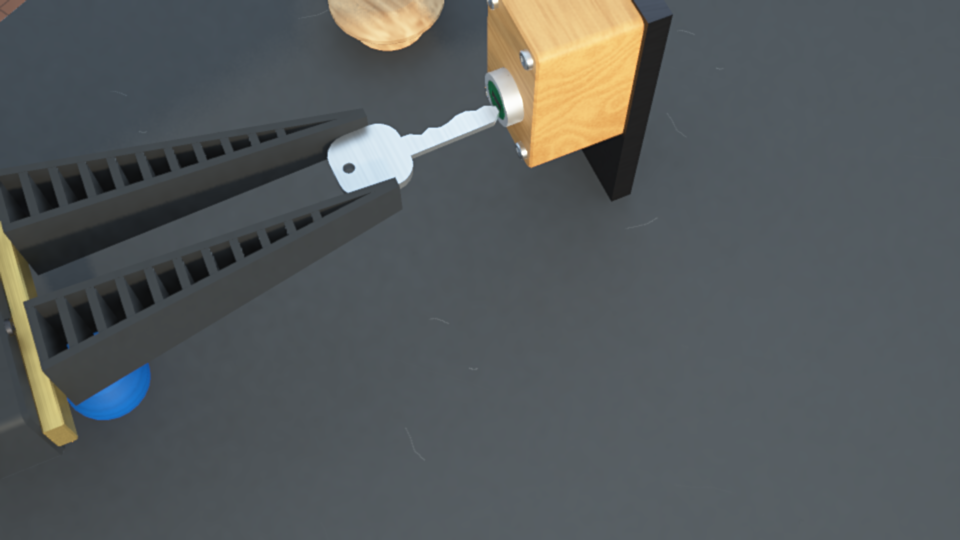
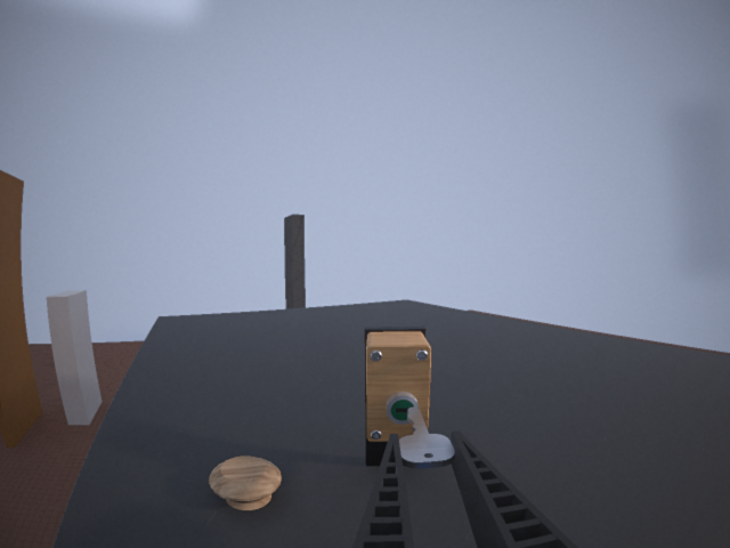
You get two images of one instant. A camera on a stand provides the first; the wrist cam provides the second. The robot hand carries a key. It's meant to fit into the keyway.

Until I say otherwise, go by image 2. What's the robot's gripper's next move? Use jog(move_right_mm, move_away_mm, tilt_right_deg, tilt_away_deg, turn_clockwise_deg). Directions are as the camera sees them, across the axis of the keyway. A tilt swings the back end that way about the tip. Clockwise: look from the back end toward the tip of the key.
jog(-5.1, 0.3, -2, 0, 0)
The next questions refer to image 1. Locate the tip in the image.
(497, 111)
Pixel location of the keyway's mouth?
(496, 100)
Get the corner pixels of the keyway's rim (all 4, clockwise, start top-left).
(491, 88), (501, 106), (501, 112), (491, 93)
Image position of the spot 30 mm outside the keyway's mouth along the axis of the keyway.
(409, 131)
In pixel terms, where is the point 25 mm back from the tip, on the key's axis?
(425, 140)
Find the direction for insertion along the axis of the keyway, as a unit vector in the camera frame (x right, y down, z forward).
[0.91, -0.36, 0.18]
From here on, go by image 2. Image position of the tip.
(412, 409)
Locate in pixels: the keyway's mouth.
(402, 410)
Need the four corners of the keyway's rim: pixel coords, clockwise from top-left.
(395, 408), (409, 407), (409, 412), (395, 412)
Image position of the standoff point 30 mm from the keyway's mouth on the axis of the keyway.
(407, 436)
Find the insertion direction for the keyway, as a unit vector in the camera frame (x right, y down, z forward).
[0.03, -0.06, 1.00]
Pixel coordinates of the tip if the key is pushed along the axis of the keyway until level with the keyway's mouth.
(411, 407)
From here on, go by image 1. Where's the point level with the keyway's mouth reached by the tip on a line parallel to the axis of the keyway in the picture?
(502, 109)
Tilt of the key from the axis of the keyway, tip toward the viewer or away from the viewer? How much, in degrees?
Away, 1.1°
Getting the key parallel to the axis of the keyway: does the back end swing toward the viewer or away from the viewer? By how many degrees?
Away, 1.1°
